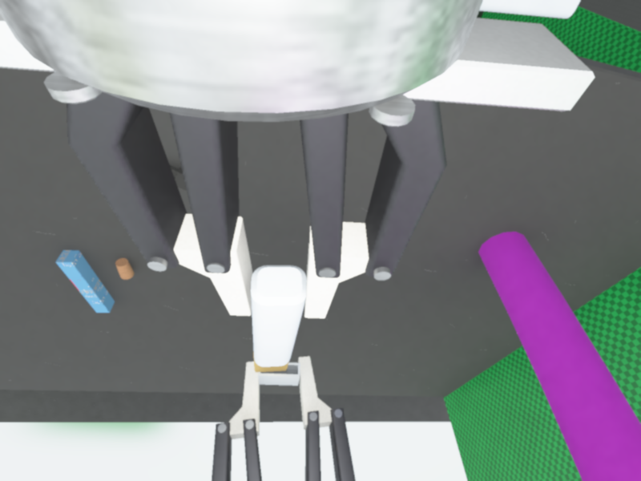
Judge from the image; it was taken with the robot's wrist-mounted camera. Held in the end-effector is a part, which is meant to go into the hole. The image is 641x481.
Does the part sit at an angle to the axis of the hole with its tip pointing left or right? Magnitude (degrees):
Left, 2°

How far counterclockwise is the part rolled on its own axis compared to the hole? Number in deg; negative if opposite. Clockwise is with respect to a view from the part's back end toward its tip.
+5

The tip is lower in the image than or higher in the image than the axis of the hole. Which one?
Lower

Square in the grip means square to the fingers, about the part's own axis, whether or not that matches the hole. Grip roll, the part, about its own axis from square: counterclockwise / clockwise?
Counterclockwise

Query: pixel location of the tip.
(270, 370)

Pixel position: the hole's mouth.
(279, 369)

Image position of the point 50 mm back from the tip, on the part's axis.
(273, 344)

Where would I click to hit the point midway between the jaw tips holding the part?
(279, 301)

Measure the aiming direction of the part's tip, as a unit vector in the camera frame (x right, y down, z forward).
[-0.16, 0.59, 0.79]

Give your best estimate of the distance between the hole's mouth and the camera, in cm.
21.5 cm

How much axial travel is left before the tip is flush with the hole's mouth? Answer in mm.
Can't tell exactly when looking along the axis: about 0 to 9 mm. A side view would settle it.

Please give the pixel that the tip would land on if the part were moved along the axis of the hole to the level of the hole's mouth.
(270, 371)

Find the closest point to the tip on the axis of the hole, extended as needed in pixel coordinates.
(279, 368)
